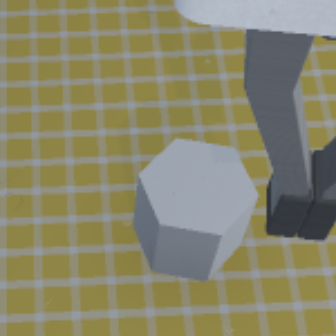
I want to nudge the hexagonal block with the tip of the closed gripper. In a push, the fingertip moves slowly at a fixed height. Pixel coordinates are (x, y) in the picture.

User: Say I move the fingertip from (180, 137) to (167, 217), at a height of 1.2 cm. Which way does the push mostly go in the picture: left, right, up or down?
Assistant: down

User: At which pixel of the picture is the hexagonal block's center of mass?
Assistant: (191, 211)

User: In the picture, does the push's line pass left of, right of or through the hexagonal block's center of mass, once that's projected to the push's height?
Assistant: Left of it

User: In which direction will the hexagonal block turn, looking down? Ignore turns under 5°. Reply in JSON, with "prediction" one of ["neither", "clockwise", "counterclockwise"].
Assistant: {"prediction": "counterclockwise"}
